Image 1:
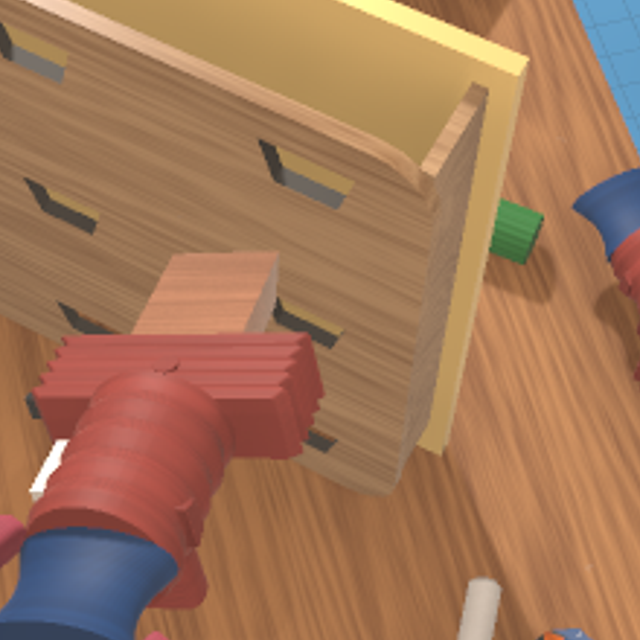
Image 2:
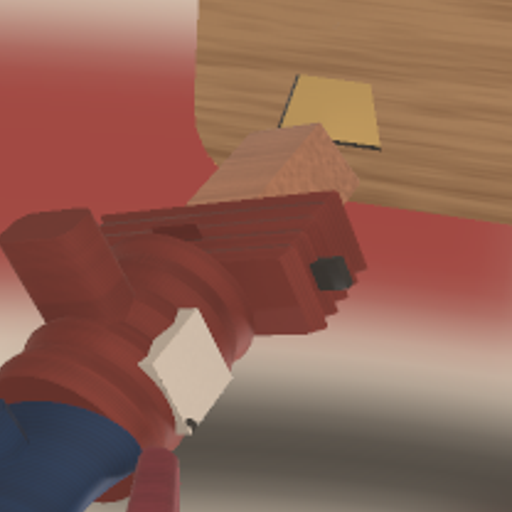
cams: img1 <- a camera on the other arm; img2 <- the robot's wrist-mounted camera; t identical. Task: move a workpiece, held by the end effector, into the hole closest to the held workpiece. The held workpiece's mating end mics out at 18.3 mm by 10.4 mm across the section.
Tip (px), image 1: (234, 277)
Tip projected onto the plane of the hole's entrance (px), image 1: (305, 168)
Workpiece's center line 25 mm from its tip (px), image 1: (187, 374)
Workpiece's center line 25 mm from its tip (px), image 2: (221, 250)
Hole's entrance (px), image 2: (330, 111)
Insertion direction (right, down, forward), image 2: [0.18, -0.43, 0.89]
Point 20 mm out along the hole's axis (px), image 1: (247, 267)
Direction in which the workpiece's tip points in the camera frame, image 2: [0.40, -0.67, 0.62]
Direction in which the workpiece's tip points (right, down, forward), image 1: [0.28, -0.67, 0.69]
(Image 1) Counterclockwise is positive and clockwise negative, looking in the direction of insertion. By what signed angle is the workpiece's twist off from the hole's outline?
+20.8°
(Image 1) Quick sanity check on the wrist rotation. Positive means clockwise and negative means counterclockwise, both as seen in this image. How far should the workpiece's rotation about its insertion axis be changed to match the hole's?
20.8°
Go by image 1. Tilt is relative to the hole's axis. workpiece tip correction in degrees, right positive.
4.9
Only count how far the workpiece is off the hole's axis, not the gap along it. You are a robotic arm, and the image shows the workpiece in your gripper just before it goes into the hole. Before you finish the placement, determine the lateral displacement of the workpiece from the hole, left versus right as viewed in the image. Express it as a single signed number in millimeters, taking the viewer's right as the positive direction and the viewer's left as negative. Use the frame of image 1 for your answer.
-0.9 mm
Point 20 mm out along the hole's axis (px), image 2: (305, 133)
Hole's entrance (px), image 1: (305, 177)
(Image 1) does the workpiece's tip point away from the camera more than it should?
yes
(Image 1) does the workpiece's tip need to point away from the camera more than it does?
no
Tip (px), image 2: (298, 156)
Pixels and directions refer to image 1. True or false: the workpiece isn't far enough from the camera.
True
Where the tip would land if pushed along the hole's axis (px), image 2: (329, 128)
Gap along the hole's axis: 24.1 mm
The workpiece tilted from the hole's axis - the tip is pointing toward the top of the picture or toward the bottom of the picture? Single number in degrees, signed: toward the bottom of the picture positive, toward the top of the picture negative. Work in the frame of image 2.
-19.8
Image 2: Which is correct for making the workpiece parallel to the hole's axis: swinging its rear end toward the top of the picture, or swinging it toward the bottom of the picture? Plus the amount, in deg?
19.8 degrees up
